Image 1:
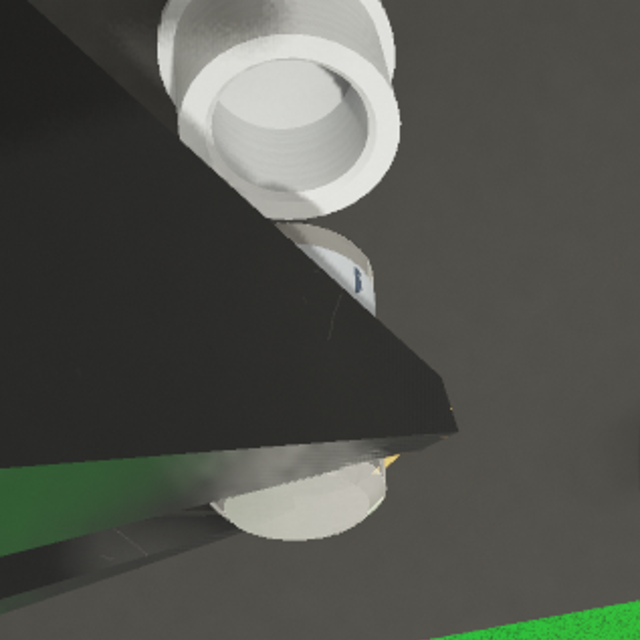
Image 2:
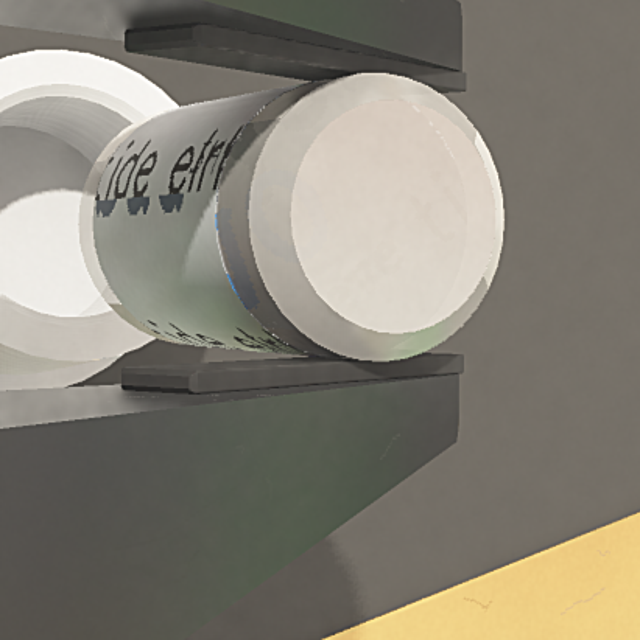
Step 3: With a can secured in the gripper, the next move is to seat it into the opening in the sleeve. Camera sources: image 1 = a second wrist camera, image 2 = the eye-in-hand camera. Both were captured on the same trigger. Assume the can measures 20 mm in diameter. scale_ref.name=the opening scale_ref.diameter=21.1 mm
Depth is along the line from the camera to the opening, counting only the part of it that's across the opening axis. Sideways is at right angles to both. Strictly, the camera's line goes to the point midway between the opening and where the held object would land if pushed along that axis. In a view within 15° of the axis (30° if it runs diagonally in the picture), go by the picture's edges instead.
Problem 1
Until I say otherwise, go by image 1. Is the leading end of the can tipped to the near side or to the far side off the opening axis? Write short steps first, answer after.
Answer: Leading end at [294, 267]
30 mm back along its center line: [296, 467]
If it were straight, that would be at [323, 454]
The difference has a component of 10.8 px to the far side
At about 5.12 px/mm, that's 10.8 / 5.12 = 2.1 mm
Its rear end leans asin(2.1 / 30) = 4° that way, so its leading end points to the near side
Final answer: near side

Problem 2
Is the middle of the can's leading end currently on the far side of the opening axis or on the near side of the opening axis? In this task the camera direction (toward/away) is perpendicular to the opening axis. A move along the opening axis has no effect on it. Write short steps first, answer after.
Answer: Image 1: leading end at [294, 267], opening at [292, 134]
Image 2: leading end at [187, 226], opening at [74, 204]
Let g be the gap along the axis, d the offset away from image 1's camera, and s the offset to the right in image 1
s ≈ -2.6 mm
In image 1 it looks 15.9 mm out along the axis: 0.61 g + 0.8 d + 0.01 s = 15.9
In image 2 it looks 5.5 mm across the axis (down is positive): 0.89 d - 0.46 s = 5.5
Solving: g = 19.8 mm, d = 4.8 mm
Final answer: far side

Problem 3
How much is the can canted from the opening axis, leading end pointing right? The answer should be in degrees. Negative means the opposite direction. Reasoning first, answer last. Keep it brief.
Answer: Leading end at [294, 267]
30 mm back along its center line: [296, 467]
If it were straight, that would be at [323, 454]
The difference has a component of 29.2 px left
At about 8.92 px/mm, that's 29.2 / 8.92 = 3.3 mm
Its rear end leans asin(3.3 / 30) = 6° that way, so its leading end points right
Final answer: 6
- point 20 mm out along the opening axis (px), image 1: [310, 236]
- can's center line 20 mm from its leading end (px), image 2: [295, 221]
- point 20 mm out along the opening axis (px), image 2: [160, 166]
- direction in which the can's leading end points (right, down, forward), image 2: [-0.63, 0.00, 0.77]
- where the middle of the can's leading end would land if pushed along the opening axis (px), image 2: [99, 257]
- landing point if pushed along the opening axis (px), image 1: [278, 166]
